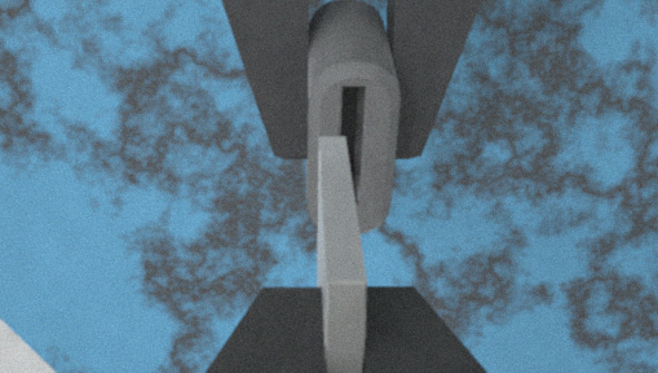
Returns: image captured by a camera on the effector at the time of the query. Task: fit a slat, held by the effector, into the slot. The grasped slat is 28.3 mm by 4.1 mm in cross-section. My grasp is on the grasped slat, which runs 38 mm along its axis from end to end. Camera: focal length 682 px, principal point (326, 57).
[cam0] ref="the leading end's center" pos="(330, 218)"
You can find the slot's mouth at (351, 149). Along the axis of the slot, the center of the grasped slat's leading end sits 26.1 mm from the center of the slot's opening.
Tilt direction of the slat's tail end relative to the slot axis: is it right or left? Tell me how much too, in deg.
1 deg right

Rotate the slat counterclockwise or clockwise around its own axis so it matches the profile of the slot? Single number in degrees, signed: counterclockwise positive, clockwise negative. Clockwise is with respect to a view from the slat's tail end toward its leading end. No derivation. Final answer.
0

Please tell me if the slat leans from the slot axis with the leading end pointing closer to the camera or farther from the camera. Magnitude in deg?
13 deg farther

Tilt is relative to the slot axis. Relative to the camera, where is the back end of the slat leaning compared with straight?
Toward the camera

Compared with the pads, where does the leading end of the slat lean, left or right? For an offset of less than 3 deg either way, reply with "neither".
neither

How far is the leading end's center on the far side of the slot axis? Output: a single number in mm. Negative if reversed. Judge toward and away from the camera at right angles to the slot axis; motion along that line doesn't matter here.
-6.2

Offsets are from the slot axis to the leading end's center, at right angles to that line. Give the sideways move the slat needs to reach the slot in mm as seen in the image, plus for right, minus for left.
+4.6 mm

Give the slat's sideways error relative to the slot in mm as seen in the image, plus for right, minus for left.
-4.6 mm

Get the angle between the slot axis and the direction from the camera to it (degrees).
37

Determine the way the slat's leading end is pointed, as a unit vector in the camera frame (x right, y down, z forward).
[-0.03, -0.28, 0.96]

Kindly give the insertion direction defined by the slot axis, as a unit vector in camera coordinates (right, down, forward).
[-0.03, -0.48, 0.88]

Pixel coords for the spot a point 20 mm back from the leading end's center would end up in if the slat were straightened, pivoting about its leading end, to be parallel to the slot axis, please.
(336, 322)

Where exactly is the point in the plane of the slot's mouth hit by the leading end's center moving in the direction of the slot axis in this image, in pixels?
(325, 125)
